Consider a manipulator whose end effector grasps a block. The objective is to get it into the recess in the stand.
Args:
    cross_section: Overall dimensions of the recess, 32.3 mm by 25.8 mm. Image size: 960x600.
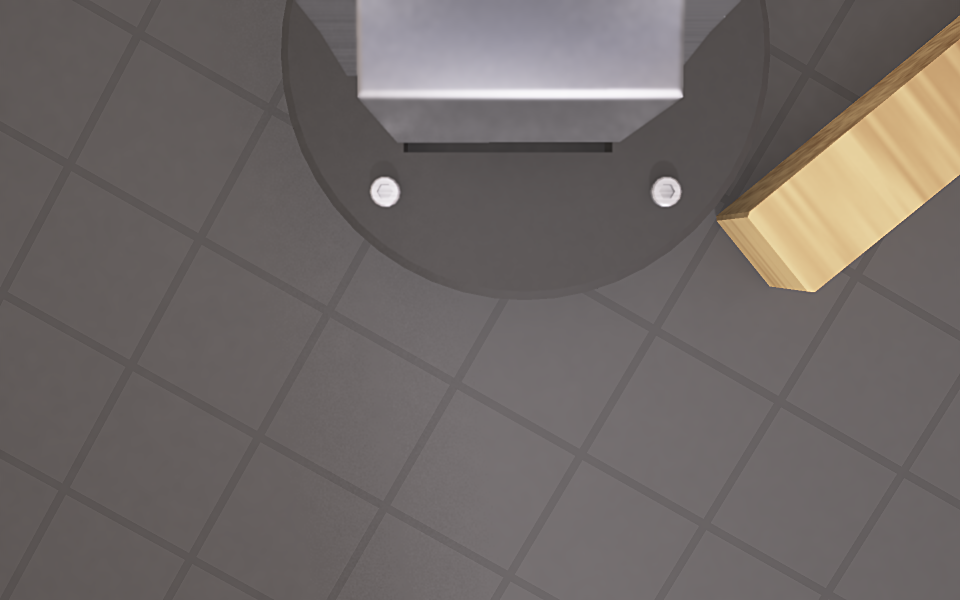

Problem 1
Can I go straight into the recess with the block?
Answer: Yes. It's lined up and straight, so push it straight in.

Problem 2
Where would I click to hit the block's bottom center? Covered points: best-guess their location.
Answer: (508,52)

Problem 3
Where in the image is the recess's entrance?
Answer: (508,67)

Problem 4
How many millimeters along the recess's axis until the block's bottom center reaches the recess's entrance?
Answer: Hard to tell when looking along the axis: roughly 2 to 15 mm. A side view would settle it.

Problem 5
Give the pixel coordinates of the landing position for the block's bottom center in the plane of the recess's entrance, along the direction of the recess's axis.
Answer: (506,67)
